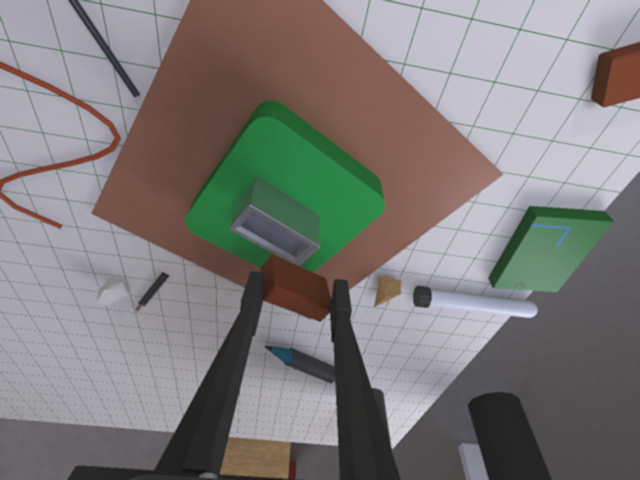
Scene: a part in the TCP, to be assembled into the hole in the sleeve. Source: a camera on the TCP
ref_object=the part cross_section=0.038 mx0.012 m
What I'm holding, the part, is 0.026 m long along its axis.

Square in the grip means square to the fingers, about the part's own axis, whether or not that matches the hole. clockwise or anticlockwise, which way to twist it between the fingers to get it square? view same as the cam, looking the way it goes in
anticlockwise
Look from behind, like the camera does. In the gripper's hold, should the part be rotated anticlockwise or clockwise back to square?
It should be rotated anticlockwise by 31 degrees.
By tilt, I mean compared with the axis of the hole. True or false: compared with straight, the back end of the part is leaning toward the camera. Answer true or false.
true
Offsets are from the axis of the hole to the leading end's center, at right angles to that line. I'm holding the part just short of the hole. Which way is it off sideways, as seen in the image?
Right.
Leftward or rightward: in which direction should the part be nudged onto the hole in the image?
Leftward
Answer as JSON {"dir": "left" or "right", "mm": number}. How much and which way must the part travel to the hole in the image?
{"dir": "left", "mm": 13}
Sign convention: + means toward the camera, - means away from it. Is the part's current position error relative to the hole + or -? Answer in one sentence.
The error is -.
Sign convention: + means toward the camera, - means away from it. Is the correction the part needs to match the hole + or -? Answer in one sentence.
The correction is +.
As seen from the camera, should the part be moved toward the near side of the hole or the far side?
near
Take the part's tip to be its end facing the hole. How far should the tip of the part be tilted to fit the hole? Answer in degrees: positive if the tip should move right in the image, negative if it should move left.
+10°
